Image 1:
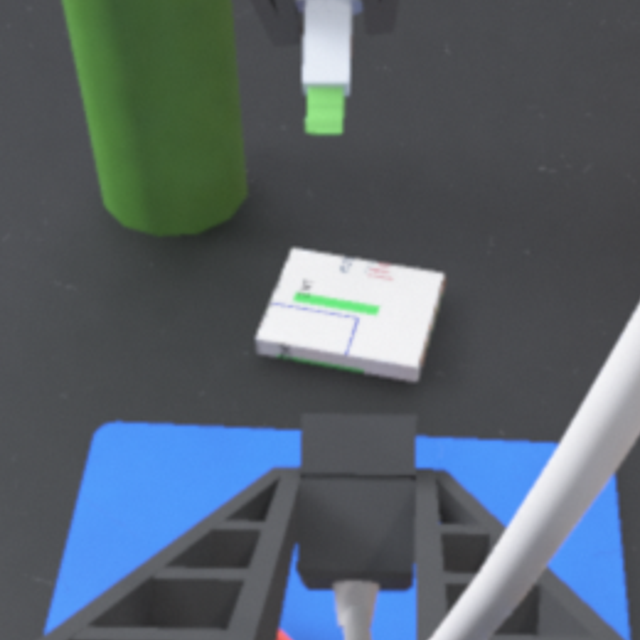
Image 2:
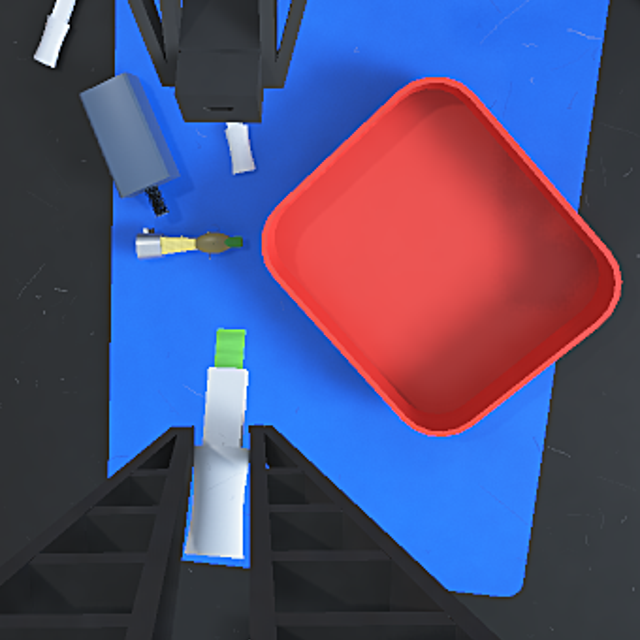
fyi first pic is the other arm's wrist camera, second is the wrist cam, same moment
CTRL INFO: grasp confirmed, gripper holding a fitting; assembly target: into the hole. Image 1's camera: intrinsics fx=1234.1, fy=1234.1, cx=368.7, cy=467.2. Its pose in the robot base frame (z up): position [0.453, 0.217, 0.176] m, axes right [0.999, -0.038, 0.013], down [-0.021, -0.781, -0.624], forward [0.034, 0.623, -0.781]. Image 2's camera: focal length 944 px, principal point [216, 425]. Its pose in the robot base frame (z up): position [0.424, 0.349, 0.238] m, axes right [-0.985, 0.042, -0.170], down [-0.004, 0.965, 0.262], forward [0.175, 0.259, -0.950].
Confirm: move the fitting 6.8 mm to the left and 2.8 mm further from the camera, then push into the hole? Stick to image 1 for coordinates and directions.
Not yet. That move goes the wrong way. Shift the fitting 6.8 mm to the right and 2.8 mm further from the camera. Then slide it straight in.
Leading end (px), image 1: [324, 134]
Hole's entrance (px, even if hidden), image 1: [360, 426]
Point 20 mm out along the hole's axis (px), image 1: [363, 302]
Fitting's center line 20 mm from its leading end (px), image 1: [328, 23]
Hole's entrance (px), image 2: [218, 109]
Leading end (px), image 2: [231, 329]
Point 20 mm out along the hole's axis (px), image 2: [211, 202]
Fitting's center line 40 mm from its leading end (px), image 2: [215, 534]
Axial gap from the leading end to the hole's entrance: 47.2 mm
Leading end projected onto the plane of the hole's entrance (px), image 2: [249, 102]
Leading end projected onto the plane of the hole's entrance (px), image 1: [314, 419]

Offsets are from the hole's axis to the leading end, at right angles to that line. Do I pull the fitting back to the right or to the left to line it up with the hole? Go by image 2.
left
